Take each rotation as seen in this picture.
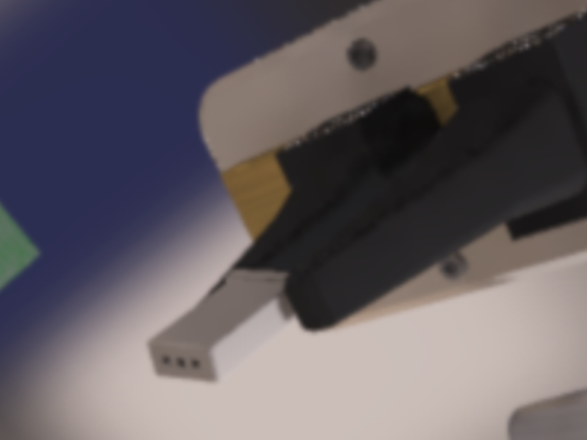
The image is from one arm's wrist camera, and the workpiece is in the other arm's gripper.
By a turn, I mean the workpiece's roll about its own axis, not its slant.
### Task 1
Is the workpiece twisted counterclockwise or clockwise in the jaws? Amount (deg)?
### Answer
clockwise, 18°
